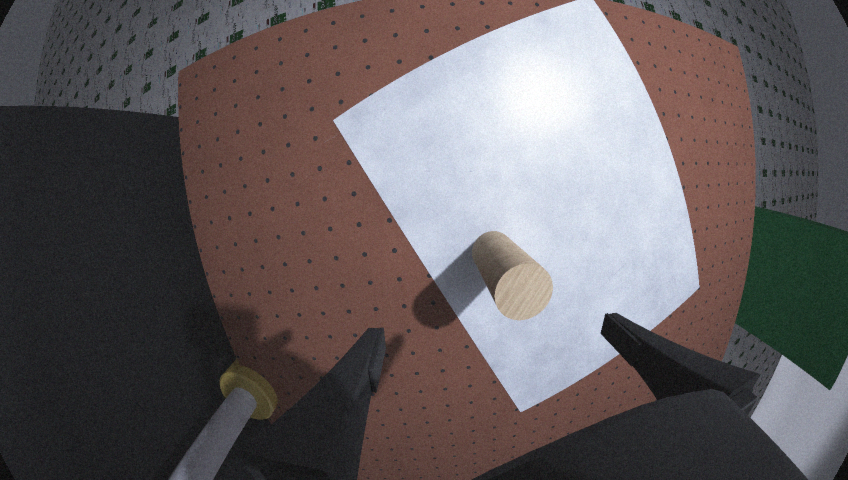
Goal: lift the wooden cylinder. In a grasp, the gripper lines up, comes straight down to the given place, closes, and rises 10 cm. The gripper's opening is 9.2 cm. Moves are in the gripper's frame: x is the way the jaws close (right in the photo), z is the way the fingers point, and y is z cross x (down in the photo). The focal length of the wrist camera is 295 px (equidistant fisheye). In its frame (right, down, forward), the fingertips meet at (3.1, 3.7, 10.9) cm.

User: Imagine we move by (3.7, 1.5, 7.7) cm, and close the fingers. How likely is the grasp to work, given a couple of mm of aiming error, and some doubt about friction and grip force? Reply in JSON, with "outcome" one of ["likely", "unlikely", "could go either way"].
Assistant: {"outcome": "could go either way"}
